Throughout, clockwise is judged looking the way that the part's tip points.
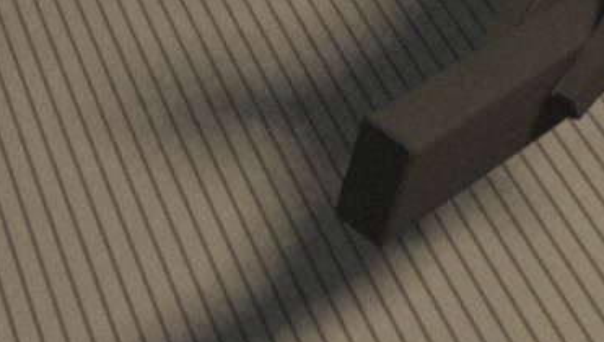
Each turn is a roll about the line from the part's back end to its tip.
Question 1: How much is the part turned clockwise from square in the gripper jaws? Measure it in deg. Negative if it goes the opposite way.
-11.1
